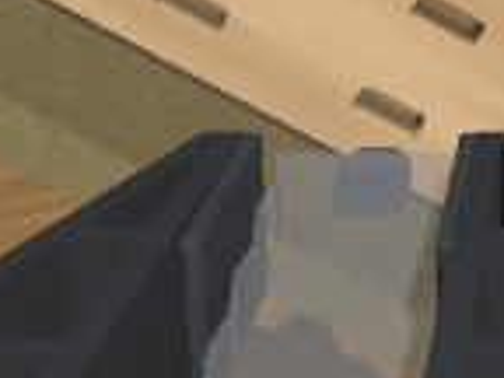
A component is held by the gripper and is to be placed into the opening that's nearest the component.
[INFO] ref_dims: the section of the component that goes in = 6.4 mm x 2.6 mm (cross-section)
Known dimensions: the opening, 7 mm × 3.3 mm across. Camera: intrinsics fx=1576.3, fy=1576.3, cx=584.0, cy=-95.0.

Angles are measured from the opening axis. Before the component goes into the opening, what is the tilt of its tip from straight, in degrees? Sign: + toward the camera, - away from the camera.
+4.0°
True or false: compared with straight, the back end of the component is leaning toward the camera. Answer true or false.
false
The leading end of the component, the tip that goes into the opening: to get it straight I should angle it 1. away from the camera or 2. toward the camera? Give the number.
1
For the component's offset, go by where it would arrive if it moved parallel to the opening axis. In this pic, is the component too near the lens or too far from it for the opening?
Too far
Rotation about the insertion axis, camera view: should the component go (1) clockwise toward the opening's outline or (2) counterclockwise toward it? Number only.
1
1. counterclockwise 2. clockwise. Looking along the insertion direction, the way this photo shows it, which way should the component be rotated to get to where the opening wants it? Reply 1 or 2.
2
